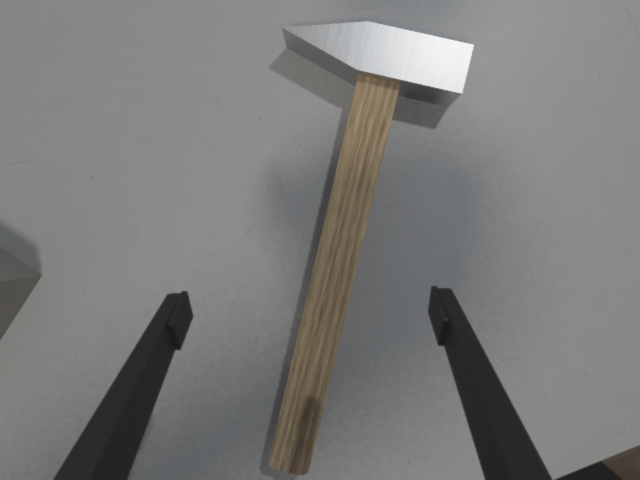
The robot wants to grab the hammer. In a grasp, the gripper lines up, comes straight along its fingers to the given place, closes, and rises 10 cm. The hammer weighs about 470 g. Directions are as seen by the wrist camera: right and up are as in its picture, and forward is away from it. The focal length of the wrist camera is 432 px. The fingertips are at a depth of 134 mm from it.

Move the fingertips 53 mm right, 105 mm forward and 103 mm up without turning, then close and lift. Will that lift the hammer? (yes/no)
yes

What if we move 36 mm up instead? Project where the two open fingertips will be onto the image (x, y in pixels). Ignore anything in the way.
[191, 187] and [429, 181]

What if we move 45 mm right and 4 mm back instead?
[335, 305] and [582, 300]
